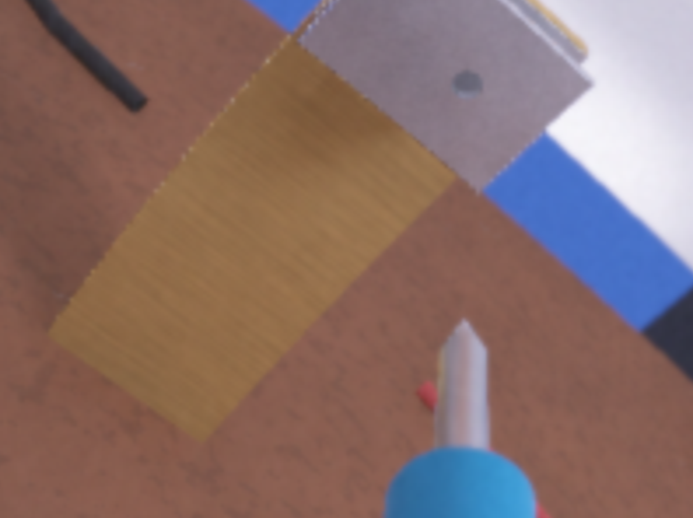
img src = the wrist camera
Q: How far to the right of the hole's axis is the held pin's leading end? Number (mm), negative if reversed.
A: 1
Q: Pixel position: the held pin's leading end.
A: (464, 323)
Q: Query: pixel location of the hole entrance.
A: (467, 85)
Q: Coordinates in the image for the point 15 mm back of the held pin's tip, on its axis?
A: (461, 411)
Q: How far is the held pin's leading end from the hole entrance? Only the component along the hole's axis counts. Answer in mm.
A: Hard to tell from nearly end-on: probably 79 to 99 mm. A side view would settle it.
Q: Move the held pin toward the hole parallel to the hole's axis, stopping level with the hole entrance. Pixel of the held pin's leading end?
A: (471, 85)
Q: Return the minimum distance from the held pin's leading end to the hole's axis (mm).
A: 1
